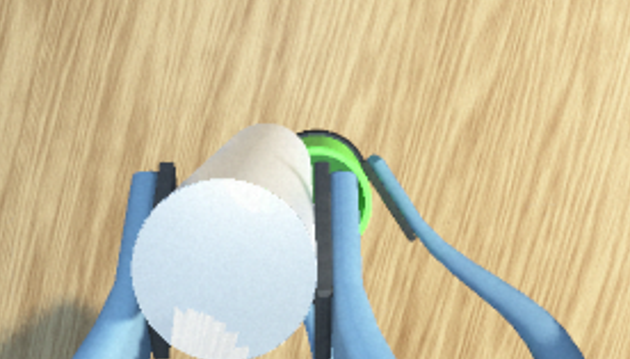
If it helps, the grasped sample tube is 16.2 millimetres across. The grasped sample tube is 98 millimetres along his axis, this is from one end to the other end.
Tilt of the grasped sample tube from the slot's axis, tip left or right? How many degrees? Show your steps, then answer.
Tip at (265, 167)
50 mm back along its center line: (251, 202)
If it were straight, that would be at (245, 197)
The difference has a component of 5.8 px right
At about 7.53 px/mm, that's 5.8 / 7.53 = 0.8 mm
Its back end leans asin(0.8 / 50) = 1° that way, so its tip points left
Final answer: left, 1°
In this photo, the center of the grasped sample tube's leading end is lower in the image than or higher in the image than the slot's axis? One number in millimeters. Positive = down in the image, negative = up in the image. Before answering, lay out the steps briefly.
Tip at (265, 167), slot at (315, 203)
Gap along the axis ≈ 19.2 mm
Pushed straight in, it lands at (271, 160)
Its miss has a component of 43.1 px up in the image
Scale that way ≈ 5.01 px/mm
Offset = 43.1 / 5.01 = 8.6 mm
Final answer: -8.6
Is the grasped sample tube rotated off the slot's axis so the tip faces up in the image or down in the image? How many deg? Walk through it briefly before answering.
Tip at (265, 167)
50 mm back along its center line: (251, 202)
If it were straight, that would be at (245, 197)
The difference has a component of 5.2 px down in the image
At about 7.52 px/mm, that's 5.2 / 7.52 = 0.7 mm
Its back end leans asin(0.7 / 50) = 1° that way, so its tip points up in the image
Final answer: up, 1°
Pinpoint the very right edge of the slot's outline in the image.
(365, 203)
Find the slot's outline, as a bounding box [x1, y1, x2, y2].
[266, 154, 364, 251]
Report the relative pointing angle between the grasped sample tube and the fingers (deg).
38°
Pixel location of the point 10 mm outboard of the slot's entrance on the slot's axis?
(315, 209)
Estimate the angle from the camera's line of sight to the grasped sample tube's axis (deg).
6°
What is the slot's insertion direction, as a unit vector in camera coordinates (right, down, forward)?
[0.01, -0.10, 0.99]
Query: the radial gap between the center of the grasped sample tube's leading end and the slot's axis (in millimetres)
12.4 mm
